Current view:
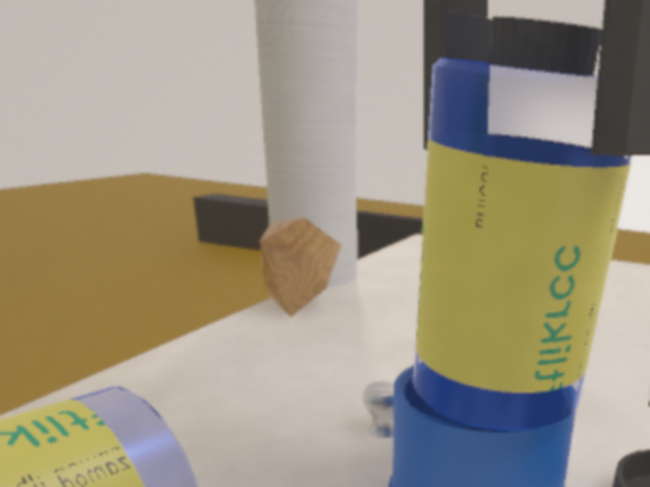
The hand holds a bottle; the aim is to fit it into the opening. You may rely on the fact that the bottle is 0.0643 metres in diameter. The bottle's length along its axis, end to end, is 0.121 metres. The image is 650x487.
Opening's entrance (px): (485, 388)
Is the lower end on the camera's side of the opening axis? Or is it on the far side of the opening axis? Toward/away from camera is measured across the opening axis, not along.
Camera's side
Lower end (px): (496, 389)
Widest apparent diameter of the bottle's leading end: 156 px
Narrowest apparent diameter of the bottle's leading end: 72 px
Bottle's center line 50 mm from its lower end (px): (513, 262)
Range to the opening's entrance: 25.4 cm
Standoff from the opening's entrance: 4 mm
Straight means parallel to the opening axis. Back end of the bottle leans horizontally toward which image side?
Right
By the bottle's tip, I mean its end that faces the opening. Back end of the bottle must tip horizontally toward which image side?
Left
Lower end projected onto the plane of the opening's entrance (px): (495, 399)
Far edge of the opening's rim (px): (488, 358)
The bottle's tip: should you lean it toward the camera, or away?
toward
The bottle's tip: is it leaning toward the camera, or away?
away
